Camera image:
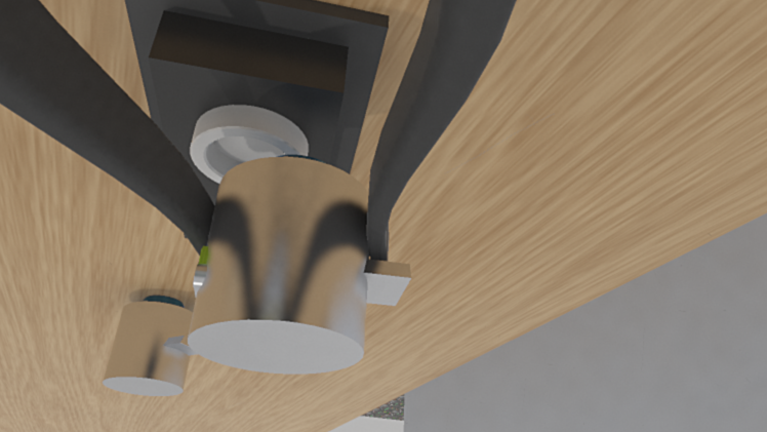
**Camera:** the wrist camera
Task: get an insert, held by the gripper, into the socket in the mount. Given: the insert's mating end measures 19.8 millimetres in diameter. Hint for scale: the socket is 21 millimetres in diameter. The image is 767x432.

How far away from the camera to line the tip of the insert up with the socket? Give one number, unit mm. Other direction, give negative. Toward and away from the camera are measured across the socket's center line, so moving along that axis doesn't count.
7.8

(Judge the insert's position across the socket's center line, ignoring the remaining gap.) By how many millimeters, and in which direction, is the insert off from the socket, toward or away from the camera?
7.8 mm toward the camera
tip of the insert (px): (299, 177)
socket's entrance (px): (248, 163)
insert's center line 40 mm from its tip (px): (279, 334)
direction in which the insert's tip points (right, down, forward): [0.01, -0.87, 0.49]
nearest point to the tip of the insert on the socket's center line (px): (244, 185)
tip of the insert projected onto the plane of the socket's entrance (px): (302, 155)
